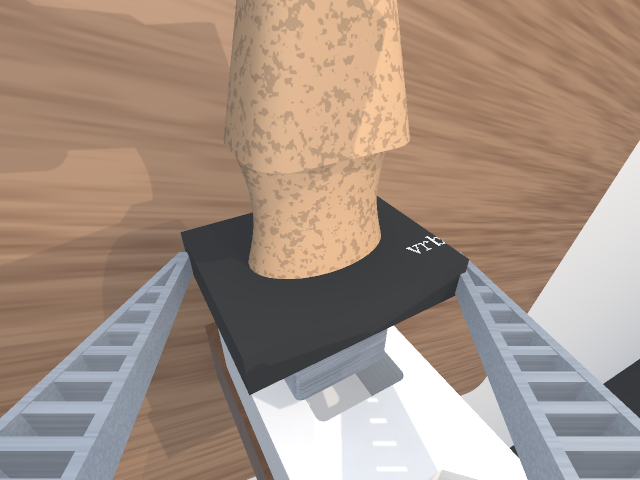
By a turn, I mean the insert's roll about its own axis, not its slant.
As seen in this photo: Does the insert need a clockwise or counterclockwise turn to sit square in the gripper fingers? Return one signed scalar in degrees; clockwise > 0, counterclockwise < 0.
30
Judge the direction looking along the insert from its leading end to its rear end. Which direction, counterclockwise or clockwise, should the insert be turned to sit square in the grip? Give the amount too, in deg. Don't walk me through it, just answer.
counterclockwise, 30°
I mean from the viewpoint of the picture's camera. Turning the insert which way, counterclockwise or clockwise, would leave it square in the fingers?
clockwise
